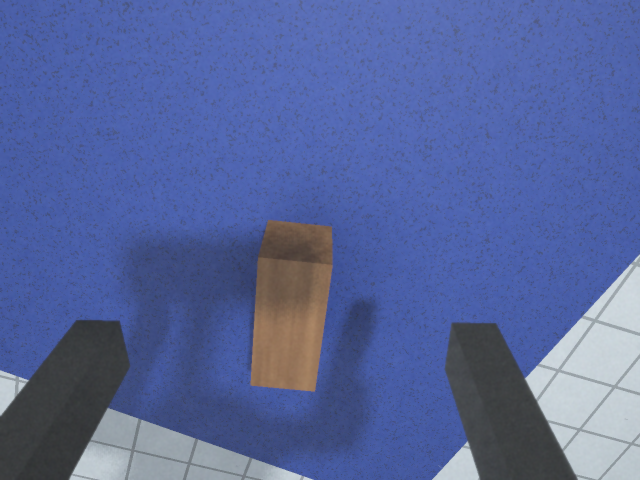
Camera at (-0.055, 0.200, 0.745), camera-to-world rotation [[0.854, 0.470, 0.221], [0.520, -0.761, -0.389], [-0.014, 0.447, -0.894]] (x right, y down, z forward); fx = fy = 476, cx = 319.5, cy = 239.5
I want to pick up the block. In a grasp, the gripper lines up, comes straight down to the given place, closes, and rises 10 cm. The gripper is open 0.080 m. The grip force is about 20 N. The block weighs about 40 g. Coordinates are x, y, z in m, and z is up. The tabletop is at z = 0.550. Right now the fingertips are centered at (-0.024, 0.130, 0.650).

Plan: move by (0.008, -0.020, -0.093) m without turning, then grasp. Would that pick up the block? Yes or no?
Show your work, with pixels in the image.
Open fingertips: (206, 247) and (386, 248)
Their height above the table: 0.007 m
Way in: clear.
The fingers overlap it by 0.028 m from their tips.
Width at the pads: 0.030 m
Once gripped, the pads press on it head-on.
Weight: about 40 g
Center of mass: (291, 305), 0.024 m horizontally from the middle of where it's gripped
The pads can hold that.
Answer: Yes
